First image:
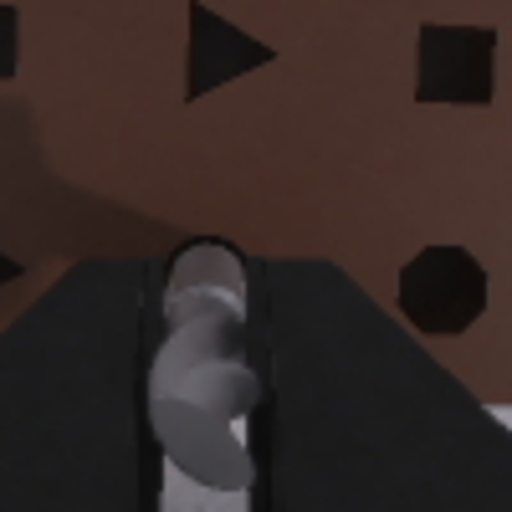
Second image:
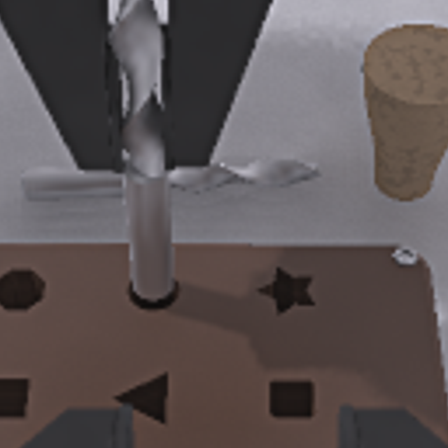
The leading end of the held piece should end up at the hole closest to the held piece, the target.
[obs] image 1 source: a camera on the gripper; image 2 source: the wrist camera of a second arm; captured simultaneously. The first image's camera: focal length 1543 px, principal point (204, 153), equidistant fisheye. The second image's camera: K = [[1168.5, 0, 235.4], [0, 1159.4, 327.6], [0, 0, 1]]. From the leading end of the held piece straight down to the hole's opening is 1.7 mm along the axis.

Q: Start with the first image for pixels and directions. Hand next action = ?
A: It's lined up and straight, so push it straight in.
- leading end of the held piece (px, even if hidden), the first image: (207, 279)
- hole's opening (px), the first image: (207, 280)
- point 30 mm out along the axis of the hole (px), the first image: (207, 320)
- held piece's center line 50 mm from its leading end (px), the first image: (205, 359)
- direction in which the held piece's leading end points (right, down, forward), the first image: [0.01, -0.05, 1.00]
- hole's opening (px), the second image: (153, 290)
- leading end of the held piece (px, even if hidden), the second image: (153, 286)
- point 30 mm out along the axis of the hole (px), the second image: (146, 191)
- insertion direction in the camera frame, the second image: [-0.01, 0.59, 0.81]
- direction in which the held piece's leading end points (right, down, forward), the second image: [-0.01, 0.59, 0.81]
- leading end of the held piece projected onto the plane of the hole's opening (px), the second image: (153, 291)
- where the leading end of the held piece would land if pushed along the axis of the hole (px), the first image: (207, 277)
